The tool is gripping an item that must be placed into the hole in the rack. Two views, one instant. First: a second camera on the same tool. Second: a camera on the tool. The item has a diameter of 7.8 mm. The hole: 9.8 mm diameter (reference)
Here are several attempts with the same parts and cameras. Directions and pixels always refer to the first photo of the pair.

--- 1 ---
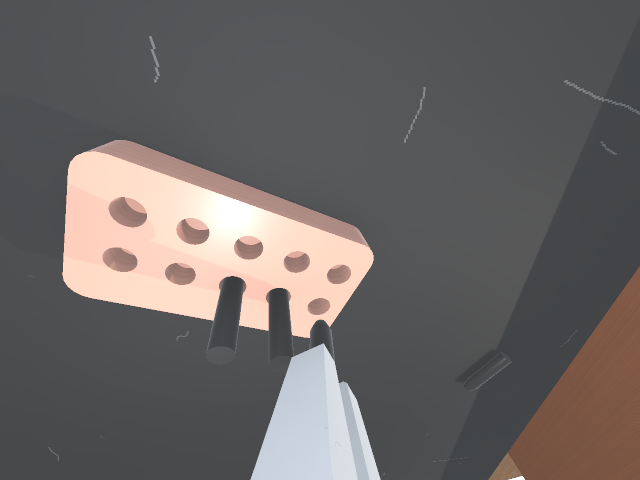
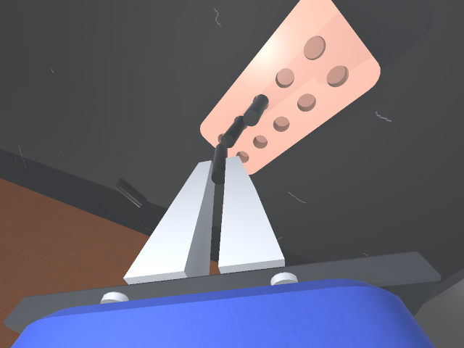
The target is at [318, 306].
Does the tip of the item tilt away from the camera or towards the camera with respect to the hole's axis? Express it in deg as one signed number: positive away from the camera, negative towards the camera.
17
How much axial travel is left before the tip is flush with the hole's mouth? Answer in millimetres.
11 mm

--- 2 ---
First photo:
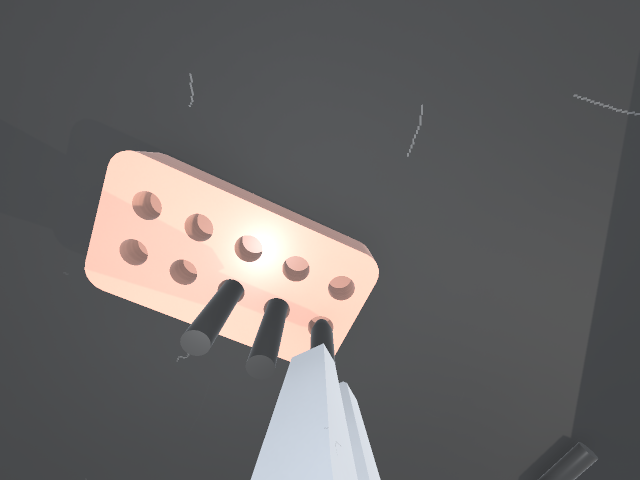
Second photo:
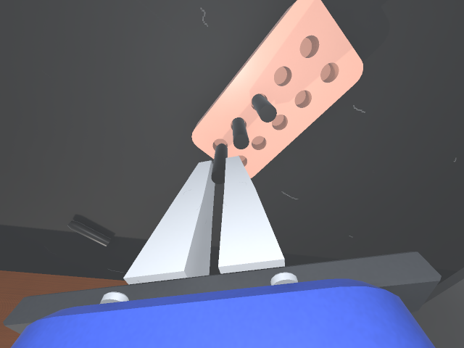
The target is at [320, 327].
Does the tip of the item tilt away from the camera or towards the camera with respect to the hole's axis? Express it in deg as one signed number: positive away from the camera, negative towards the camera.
0
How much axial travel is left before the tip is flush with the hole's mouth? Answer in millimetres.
0 mm

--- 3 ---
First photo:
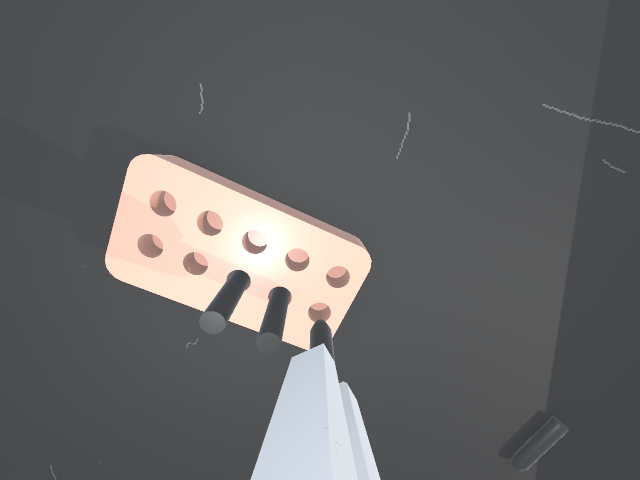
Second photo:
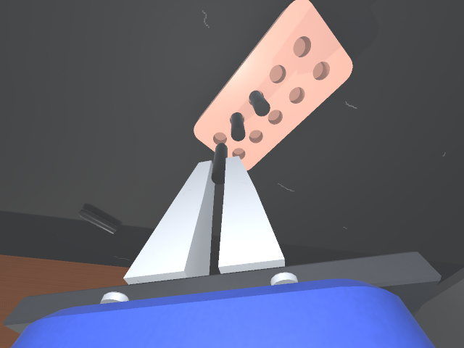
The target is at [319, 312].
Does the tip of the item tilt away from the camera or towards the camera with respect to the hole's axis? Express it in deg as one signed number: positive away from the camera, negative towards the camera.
1
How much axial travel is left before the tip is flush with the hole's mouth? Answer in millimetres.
11 mm

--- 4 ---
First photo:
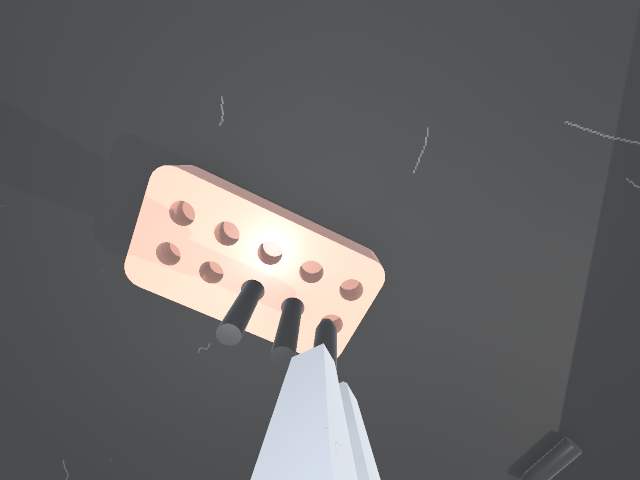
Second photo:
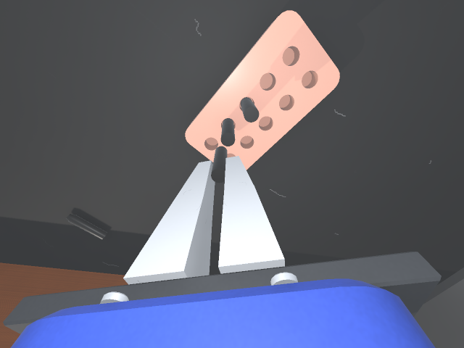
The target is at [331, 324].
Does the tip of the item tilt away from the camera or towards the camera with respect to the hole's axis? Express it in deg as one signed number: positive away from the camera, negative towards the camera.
0
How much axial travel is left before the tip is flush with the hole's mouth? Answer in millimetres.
10 mm

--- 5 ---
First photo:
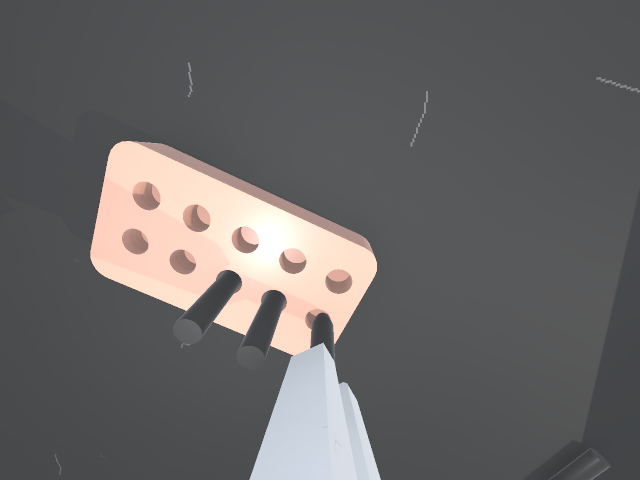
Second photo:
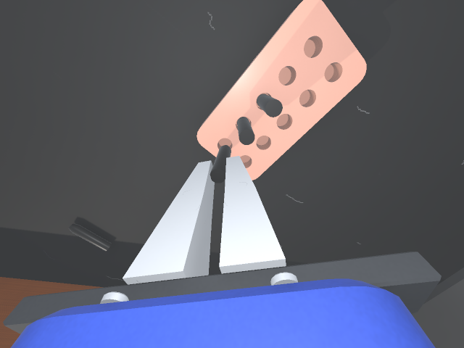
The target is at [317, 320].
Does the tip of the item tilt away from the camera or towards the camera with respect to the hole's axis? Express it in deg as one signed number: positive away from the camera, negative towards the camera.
-4
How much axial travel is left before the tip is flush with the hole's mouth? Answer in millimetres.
0 mm
